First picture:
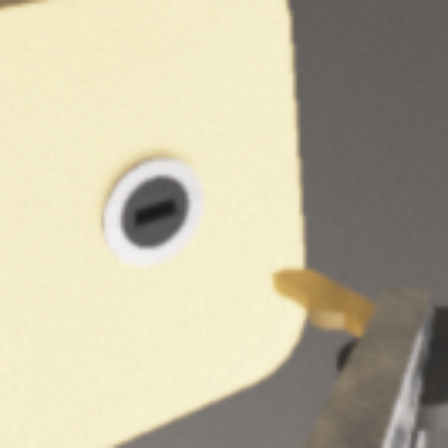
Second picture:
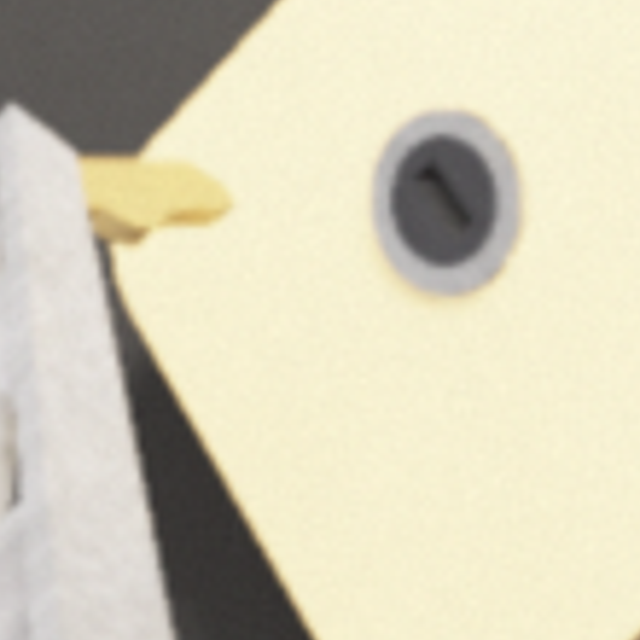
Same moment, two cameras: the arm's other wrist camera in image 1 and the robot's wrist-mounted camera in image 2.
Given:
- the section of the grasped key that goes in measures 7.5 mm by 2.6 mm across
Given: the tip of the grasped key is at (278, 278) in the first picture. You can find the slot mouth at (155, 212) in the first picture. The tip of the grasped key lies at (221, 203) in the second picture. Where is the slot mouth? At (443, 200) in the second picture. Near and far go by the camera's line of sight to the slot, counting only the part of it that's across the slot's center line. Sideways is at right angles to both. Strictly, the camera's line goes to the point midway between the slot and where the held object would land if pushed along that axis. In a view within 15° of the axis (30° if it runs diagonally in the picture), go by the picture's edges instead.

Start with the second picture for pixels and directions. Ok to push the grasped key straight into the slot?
Yes. It's lined up and straight, so push it straight in.
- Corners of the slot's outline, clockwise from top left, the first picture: (133, 210), (175, 197), (176, 213), (135, 227)
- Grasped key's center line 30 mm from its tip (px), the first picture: (398, 343)
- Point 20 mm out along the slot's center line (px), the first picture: (216, 245)
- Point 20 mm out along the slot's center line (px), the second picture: (333, 201)
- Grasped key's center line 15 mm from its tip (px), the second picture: (116, 204)
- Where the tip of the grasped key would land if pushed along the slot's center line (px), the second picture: (442, 200)
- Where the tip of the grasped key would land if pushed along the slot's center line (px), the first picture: (155, 212)
